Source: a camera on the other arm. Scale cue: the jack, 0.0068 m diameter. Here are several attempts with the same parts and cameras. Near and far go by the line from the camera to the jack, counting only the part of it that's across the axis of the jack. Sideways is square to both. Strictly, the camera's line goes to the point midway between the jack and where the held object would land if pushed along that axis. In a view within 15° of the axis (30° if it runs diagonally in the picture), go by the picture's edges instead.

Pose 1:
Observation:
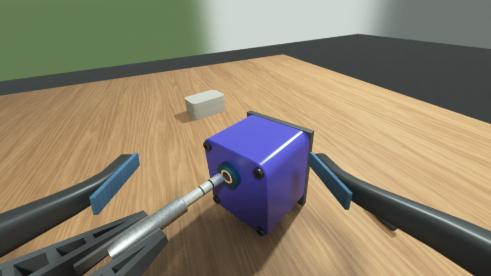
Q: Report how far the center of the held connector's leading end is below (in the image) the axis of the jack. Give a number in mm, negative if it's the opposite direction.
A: -1.9

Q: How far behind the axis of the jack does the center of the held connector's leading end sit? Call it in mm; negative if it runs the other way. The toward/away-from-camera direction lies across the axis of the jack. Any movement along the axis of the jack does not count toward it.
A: +1.9
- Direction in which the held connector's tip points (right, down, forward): [0.68, -0.42, 0.60]

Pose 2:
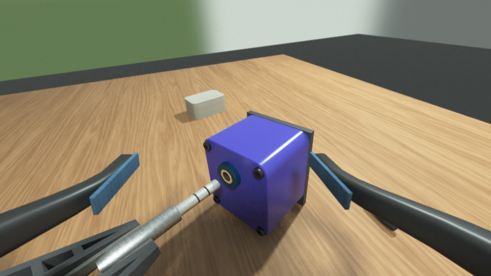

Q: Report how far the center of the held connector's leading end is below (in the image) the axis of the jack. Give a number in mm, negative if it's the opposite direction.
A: 0.0

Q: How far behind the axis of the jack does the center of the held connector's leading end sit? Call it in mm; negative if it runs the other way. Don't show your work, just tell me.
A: 0.0
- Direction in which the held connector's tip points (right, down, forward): [0.68, -0.42, 0.60]

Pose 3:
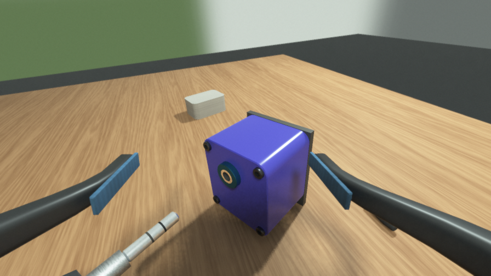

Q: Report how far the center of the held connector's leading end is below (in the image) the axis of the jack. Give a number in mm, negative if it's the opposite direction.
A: +1.1

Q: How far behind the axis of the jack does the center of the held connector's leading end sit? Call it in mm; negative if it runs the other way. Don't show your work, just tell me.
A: +4.1
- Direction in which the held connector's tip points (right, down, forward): [0.62, -0.44, 0.65]

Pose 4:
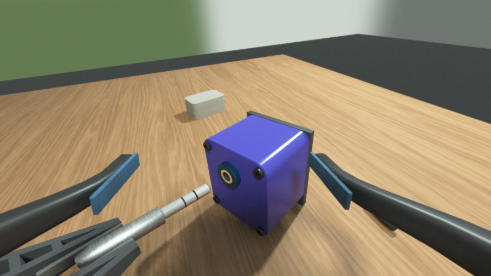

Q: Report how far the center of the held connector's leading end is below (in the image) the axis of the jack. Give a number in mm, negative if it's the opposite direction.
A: -1.0

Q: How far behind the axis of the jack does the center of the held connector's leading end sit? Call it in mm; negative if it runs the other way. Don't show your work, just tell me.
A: +1.0
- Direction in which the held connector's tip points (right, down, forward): [0.77, -0.38, 0.52]
